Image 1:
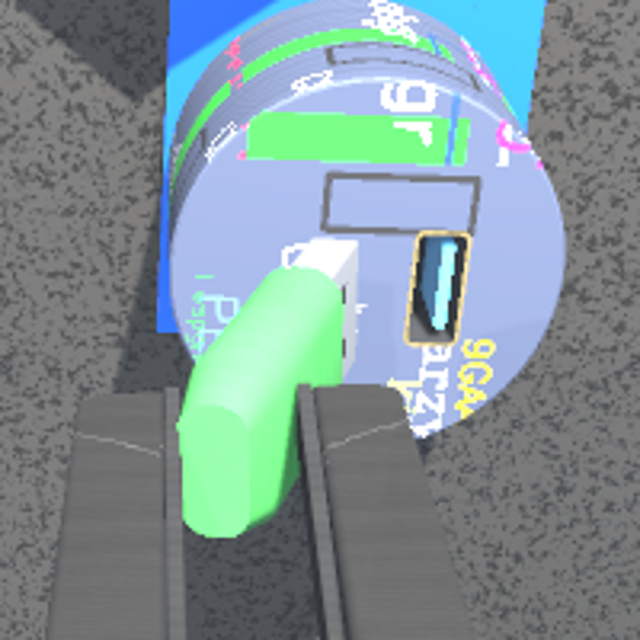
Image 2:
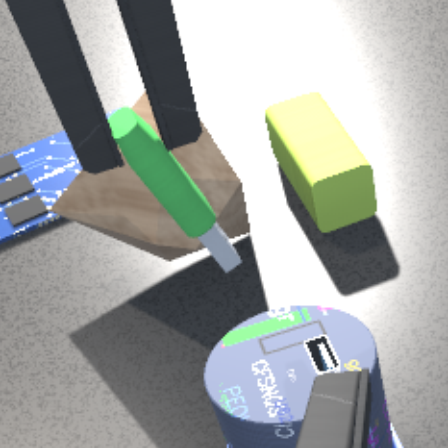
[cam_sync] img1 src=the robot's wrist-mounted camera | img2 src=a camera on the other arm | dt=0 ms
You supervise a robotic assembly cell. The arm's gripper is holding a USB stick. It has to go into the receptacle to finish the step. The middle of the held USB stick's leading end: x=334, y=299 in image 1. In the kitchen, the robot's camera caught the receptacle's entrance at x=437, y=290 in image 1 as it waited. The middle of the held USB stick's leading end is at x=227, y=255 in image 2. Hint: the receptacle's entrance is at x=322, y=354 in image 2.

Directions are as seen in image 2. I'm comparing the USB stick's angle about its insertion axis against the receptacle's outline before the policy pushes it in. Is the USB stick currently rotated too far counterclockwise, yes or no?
Yes.
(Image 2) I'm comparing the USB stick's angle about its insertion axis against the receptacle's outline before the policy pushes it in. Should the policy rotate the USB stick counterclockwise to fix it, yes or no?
No.
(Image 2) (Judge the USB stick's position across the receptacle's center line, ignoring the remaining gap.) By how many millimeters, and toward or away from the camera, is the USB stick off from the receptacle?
9.1 mm away from the camera.
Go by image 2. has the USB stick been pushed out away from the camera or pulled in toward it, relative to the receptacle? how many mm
pushed out away from the camera, 9.1 mm
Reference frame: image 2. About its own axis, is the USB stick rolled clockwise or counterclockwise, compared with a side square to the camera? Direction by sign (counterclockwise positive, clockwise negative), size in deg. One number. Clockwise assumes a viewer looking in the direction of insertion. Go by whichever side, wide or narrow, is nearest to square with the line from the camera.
-5
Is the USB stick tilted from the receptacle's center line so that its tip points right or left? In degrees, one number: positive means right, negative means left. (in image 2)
19
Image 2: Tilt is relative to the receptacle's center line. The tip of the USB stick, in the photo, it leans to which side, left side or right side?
right
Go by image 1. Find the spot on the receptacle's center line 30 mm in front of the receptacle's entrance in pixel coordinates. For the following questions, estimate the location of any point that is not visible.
x=477, y=411
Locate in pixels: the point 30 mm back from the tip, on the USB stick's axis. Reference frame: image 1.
x=245, y=427
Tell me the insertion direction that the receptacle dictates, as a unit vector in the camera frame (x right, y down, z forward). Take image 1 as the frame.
[0.01, -0.54, 0.84]
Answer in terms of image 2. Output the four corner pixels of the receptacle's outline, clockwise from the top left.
x=305, y=342, x=324, y=335, x=339, y=366, x=319, y=373
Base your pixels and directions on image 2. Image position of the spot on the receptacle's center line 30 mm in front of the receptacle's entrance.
x=298, y=255
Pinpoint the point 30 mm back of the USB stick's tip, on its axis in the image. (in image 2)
x=147, y=155
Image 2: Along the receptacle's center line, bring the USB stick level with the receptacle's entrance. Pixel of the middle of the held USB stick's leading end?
x=256, y=346
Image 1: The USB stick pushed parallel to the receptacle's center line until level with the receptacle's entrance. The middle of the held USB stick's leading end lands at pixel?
x=312, y=195
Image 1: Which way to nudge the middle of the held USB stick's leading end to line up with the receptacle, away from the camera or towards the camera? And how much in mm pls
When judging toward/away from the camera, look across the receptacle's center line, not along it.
away, 14.8 mm
